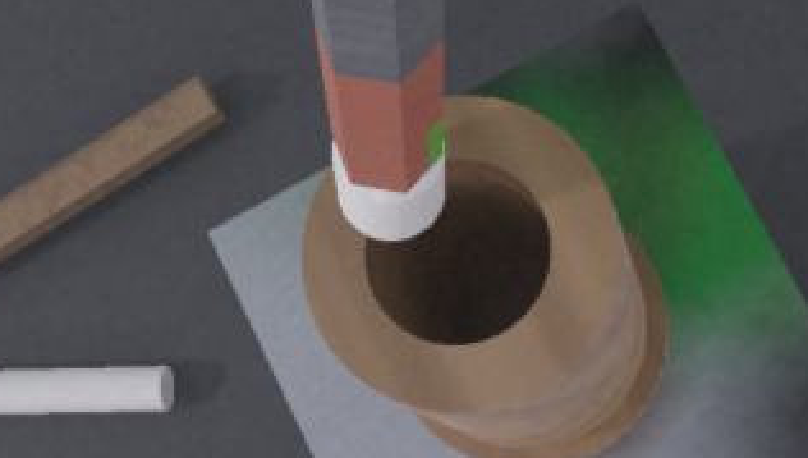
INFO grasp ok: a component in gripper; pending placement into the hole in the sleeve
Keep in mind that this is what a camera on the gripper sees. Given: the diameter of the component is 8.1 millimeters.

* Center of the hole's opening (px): (456, 251)
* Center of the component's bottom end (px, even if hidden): (392, 195)
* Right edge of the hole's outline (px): (551, 248)
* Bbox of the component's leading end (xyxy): [352, 159, 431, 232]
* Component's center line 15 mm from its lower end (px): (385, 110)
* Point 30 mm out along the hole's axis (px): (374, 160)
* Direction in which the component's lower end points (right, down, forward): [0.03, 0.31, 0.95]
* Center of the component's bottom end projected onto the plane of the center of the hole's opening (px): (396, 200)

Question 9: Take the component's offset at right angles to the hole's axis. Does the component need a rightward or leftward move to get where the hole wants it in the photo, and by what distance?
Rightward, 5 mm

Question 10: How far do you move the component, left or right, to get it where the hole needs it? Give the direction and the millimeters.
5 mm right

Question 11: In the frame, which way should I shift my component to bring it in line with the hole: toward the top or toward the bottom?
bottom

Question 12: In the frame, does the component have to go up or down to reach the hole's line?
It has to go down in the frame.

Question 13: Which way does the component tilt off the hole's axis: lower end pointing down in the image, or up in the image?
Down

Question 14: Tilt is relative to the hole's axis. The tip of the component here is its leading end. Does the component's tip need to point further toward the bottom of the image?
No

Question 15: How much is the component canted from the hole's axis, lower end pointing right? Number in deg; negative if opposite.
-9

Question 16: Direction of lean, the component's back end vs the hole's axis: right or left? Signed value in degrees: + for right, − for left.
9
